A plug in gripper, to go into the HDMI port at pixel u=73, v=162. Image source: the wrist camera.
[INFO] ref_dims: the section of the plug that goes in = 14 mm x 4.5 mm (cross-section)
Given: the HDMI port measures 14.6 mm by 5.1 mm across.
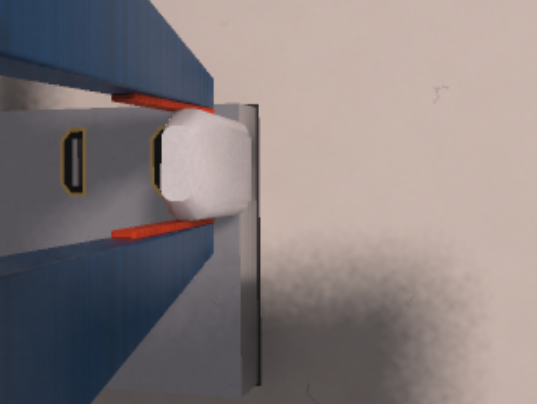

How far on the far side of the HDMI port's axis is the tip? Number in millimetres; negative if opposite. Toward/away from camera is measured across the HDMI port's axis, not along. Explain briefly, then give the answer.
Tip at (241, 169), HDMI port at (73, 162)
Gap along the axis ≈ 0.4 mm
Pushed straight in, it lands at (242, 169)
Its miss has a component of 169.0 px closer to the camera
Scale that way ≈ 3.99 px/mm
Offset = 169.0 / 3.99 = 42.4 mm
So: -42.4
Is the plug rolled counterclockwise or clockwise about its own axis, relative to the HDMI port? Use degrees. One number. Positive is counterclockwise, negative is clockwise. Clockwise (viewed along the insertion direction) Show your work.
Across its tip, its midline runs from (241, 200) to (242, 137)
Matched to the HDMI port, that would run from (241, 200) to (241, 137)
So it's rolled about 1° clockwise
So: -1
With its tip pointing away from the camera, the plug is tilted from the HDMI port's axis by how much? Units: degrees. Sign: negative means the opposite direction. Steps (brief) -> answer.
Tip at (241, 169)
30 mm back along its center line: (197, 165)
If it were straight, that would be at (189, 169)
The difference has a component of 7.3 px closer to the camera
At about 5.11 px/mm, that's 7.3 / 5.11 = 1.4 mm
Its tail end leans asin(1.4 / 30) = 3° that way, so its tip points farther from the camera
So: 3
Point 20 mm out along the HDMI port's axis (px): (22, 161)
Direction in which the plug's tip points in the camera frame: [0.21, 0.03, 0.98]
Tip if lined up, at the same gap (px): (72, 162)
